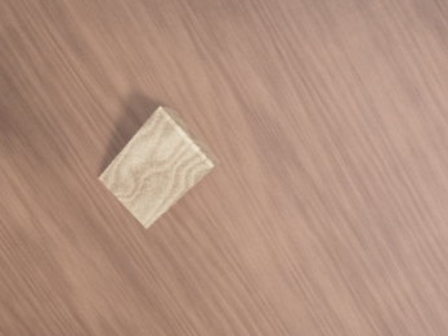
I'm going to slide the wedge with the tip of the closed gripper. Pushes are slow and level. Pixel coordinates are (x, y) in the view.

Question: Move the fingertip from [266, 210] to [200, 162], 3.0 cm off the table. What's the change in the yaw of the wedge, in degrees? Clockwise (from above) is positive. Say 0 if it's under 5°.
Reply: -19
